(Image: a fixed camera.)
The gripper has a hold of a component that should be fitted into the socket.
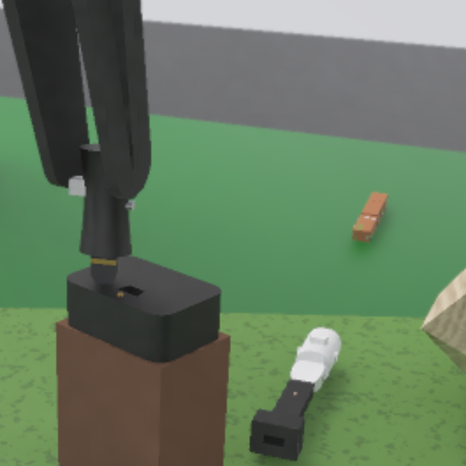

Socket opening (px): (132, 290)
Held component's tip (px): (104, 282)
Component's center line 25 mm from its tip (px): (106, 200)
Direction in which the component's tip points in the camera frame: [-0.03, 0.94, 0.34]
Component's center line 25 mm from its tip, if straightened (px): (104, 202)
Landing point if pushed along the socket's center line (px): (104, 283)
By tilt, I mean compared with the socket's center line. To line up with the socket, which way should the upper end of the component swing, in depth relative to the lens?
Toward the lens
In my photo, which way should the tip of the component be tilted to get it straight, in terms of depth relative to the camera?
Away from the camera
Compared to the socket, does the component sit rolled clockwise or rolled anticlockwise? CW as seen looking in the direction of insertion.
Anticlockwise
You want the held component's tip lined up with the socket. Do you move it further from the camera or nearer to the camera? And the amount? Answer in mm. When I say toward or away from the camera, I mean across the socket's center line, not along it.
Nearer, 5.2 mm
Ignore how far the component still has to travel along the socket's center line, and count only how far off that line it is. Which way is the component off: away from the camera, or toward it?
away
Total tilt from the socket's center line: 6°
